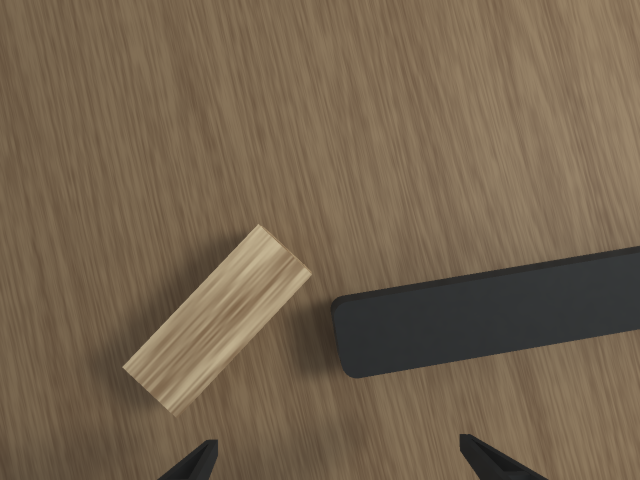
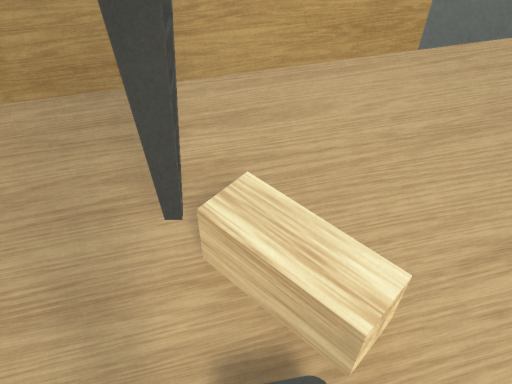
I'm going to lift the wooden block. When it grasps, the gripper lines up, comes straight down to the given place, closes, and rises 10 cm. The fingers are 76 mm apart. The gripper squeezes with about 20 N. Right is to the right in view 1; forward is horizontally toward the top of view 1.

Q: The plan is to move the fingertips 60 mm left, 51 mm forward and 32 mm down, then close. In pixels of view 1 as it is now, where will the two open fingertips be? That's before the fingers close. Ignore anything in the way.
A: [75, 278] and [276, 276]

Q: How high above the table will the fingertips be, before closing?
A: 11 mm

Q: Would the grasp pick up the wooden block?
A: No

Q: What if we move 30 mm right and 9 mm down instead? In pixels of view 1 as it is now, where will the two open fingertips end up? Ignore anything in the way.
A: [314, 434] and [539, 429]

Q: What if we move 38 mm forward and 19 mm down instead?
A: [228, 315] and [441, 313]
